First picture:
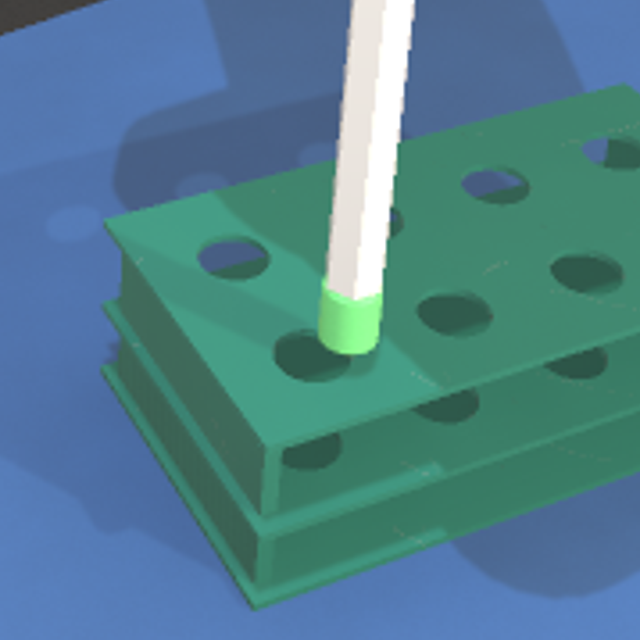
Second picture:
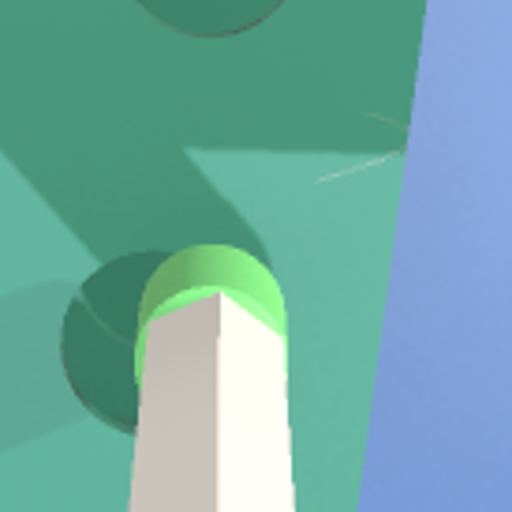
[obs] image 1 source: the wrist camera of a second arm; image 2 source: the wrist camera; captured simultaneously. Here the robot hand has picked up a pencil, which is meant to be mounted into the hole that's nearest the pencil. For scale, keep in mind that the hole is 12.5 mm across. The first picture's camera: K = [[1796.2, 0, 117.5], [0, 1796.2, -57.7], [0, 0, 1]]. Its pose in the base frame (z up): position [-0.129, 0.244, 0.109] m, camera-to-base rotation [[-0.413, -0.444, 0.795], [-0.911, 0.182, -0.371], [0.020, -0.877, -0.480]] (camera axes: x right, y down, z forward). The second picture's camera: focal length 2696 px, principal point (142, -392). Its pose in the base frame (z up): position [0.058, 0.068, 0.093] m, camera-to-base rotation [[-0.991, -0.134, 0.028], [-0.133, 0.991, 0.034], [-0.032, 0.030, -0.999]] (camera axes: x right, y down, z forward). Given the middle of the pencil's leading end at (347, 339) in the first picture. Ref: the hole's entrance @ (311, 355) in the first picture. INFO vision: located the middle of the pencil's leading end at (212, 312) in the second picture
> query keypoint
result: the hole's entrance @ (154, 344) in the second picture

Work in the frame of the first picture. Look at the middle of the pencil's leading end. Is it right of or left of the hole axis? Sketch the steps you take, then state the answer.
Leading end at (347, 339), hole at (311, 355)
Gap along the axis ≈ 4.7 mm
Pushed straight in, it lands at (344, 362)
Its miss has a component of 33.4 px right
Scale that way ≈ 6.39 px/mm
Offset = 33.4 / 6.39 = 5.2 mm
Answer: Right
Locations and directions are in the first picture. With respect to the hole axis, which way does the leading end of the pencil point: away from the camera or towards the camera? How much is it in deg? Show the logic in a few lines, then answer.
If it were straight, the pencil would be seen about 49° from end-on
It's seen about 49° from end-on
Its back end leans 49 - 49 = 0°
Answer: 0°
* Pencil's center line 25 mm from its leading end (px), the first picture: (360, 210)
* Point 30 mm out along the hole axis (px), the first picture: (326, 202)
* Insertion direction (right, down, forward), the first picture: [-0.02, 0.88, 0.48]
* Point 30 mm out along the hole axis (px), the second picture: (139, 509)
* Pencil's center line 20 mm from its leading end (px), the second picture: (210, 414)
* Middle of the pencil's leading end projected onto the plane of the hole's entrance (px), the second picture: (212, 291)
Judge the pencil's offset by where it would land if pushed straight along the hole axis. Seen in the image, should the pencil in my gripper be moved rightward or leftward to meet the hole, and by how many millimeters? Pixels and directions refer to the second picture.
Leftward, 3.7 mm
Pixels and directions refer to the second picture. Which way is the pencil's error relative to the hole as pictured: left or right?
Right
